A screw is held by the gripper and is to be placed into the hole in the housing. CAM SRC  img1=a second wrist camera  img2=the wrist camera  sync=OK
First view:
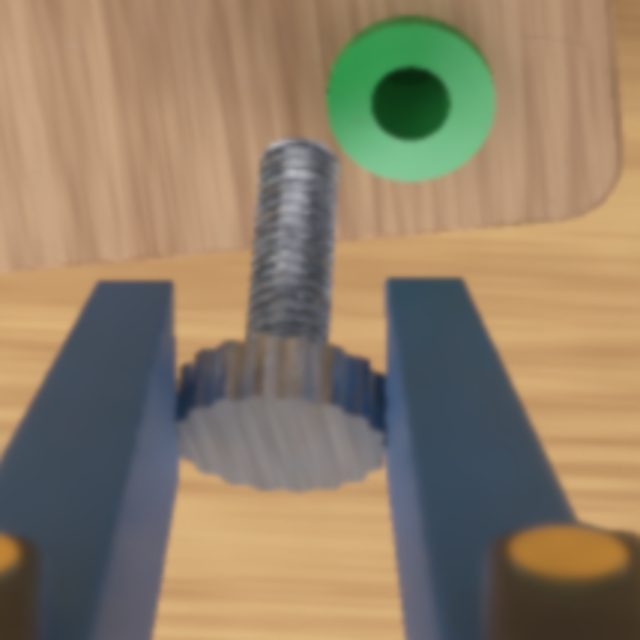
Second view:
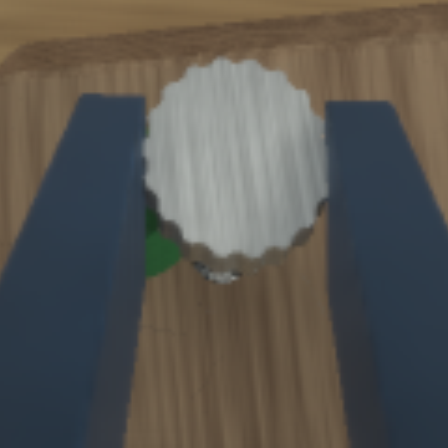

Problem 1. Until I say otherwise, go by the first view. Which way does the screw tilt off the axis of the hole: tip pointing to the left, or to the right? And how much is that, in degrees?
1° right
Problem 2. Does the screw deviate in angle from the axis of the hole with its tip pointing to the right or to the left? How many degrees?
1° right
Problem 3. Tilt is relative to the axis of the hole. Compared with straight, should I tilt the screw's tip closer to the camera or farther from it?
Farther from the camera.
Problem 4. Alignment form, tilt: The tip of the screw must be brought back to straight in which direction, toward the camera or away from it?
The tip must be brought back 34° away from the camera.
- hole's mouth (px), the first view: (410, 104)
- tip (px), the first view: (300, 158)
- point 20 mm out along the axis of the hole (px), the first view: (416, 206)
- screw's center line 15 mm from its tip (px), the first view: (287, 339)
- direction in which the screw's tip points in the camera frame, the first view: [0.07, -0.79, 0.61]
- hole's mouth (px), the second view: (132, 205)
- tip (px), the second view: (219, 247)
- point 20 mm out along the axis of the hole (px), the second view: (121, 283)
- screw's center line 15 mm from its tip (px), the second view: (230, 188)
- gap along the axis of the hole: 11.2 mm
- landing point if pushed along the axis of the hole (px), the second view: (216, 207)
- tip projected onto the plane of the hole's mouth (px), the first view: (305, 104)
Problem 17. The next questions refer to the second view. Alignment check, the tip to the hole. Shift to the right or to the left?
left
